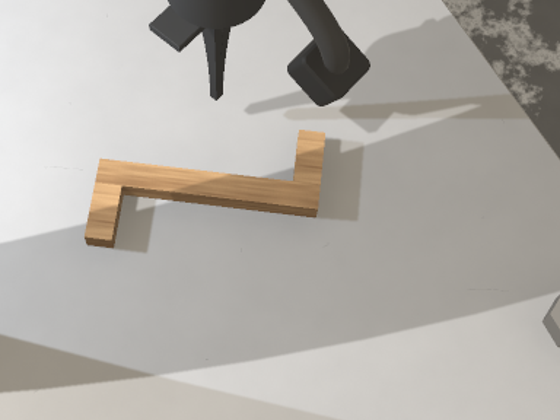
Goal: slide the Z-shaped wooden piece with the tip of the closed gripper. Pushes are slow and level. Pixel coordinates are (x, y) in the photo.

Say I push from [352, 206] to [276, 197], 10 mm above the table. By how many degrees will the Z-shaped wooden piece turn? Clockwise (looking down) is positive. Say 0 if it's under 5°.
0
